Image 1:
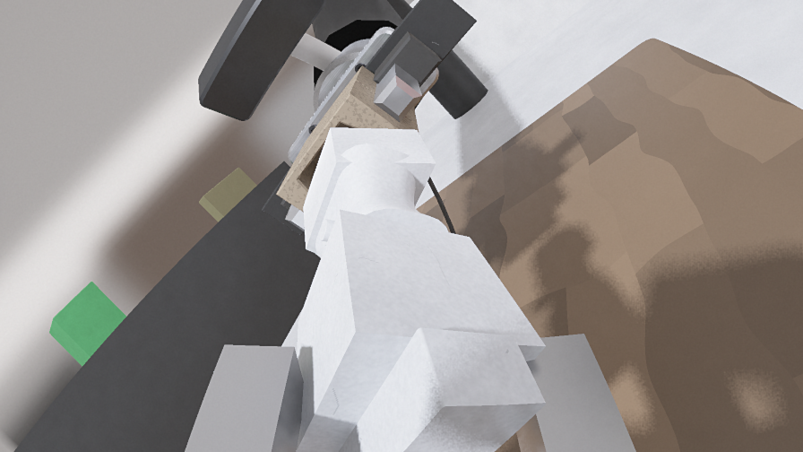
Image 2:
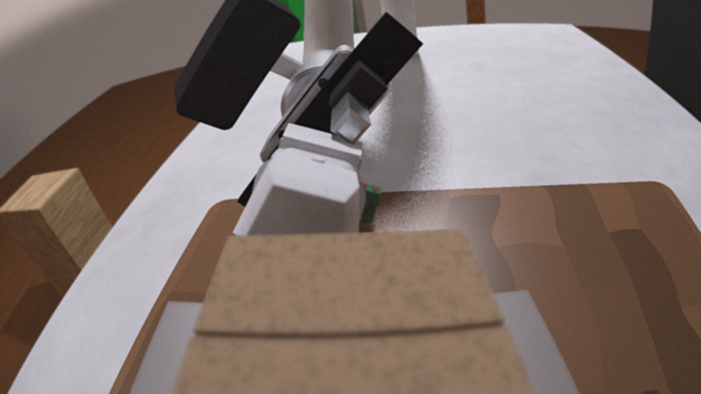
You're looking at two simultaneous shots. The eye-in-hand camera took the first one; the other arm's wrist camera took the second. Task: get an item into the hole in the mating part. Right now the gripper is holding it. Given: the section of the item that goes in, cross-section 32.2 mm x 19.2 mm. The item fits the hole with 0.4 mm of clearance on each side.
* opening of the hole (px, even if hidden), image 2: (347, 290)
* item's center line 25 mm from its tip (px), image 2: (309, 193)
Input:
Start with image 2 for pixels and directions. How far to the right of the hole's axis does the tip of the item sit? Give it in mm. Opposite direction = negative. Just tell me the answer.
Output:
-10
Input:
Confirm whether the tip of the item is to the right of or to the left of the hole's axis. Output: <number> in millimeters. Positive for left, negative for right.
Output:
10
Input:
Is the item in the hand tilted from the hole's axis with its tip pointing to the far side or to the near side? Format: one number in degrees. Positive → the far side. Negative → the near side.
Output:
-14
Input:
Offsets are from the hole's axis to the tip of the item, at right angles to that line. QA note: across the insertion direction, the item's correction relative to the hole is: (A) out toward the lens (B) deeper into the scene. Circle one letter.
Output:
B
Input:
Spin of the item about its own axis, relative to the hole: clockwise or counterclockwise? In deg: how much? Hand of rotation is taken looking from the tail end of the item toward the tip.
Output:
17° counterclockwise
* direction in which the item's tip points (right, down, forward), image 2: [0.03, 0.27, -0.96]
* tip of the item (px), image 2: (301, 223)
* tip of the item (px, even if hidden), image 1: (350, 163)
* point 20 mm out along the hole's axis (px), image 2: (345, 229)
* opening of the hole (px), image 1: (345, 171)
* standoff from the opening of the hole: 18 mm
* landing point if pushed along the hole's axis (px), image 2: (293, 278)
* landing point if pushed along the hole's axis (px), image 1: (356, 140)
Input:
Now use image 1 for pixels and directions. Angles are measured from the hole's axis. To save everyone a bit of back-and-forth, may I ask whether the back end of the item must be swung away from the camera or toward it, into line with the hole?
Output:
Toward
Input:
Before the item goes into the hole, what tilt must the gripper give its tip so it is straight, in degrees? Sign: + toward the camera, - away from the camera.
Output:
-5°
